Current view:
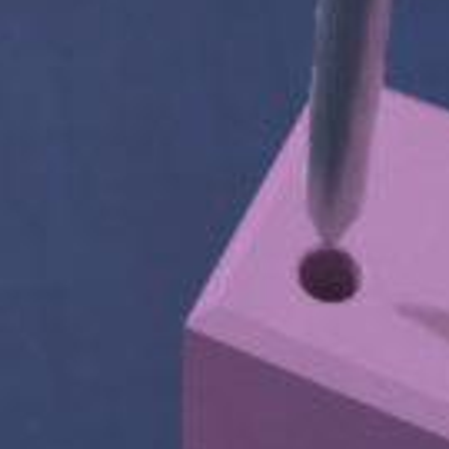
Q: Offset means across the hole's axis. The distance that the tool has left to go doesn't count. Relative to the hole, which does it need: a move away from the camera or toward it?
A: away
